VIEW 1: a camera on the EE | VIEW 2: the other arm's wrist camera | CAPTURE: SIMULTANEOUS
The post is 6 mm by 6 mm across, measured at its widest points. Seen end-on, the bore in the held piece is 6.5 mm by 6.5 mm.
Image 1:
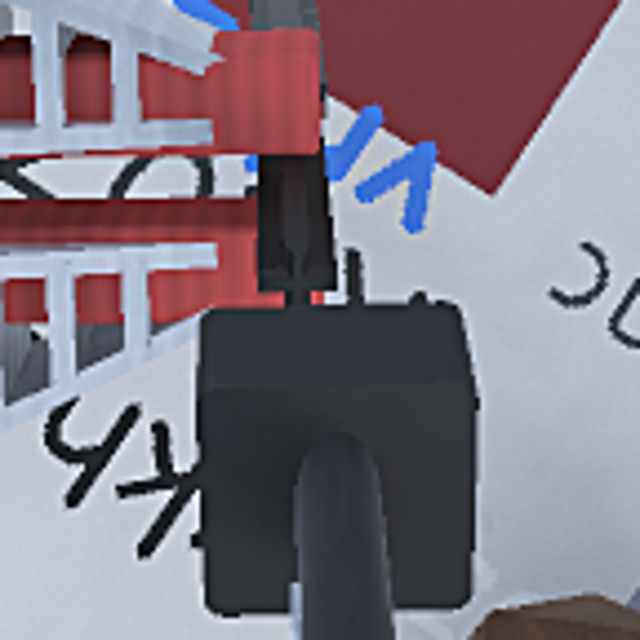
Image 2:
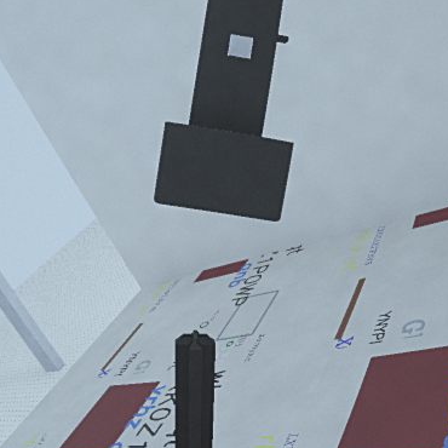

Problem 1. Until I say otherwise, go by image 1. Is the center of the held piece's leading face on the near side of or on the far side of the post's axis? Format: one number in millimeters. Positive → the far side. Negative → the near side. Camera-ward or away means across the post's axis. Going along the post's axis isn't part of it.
2.6

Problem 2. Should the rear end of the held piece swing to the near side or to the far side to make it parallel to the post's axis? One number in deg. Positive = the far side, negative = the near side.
-9

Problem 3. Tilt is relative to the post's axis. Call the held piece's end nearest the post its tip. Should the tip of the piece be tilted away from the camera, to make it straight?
Yes

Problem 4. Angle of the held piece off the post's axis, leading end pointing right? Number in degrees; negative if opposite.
0
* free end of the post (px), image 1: (297, 285)
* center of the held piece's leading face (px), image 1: (331, 415)
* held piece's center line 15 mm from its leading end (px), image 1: (341, 544)
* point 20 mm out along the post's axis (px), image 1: (302, 385)
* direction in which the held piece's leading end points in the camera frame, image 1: [0.02, -0.40, 0.92]
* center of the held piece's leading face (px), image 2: (213, 203)
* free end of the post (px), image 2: (195, 334)
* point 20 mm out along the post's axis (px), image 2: (196, 199)
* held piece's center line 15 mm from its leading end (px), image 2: (230, 100)
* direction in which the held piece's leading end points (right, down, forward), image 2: [-0.15, 0.96, 0.24]
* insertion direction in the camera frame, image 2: [0.00, 0.97, 0.25]
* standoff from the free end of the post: 19.2 mm
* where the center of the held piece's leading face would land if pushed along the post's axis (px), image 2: (211, 329)
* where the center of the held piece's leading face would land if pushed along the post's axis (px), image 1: (323, 316)
